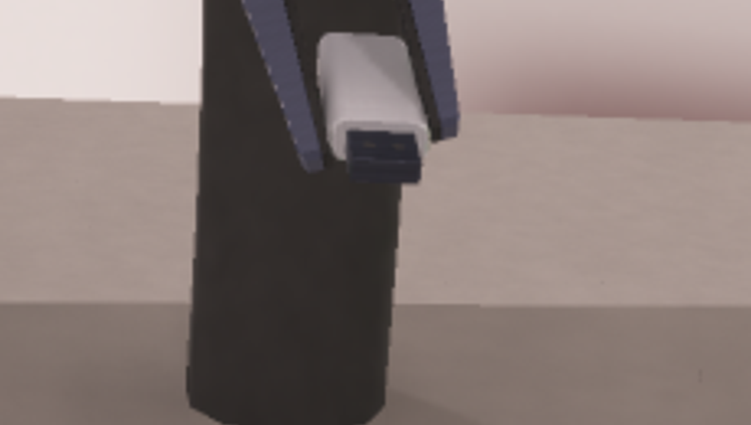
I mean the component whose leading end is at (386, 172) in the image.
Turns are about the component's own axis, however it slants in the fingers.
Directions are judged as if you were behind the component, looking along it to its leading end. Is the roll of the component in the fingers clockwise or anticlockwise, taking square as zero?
Anticlockwise
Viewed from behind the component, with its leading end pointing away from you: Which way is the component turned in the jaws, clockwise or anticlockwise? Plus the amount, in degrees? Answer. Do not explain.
Anticlockwise, 17°
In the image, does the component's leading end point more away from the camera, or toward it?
Toward
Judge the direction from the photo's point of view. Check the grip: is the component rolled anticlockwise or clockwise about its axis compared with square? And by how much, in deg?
Clockwise, 17°
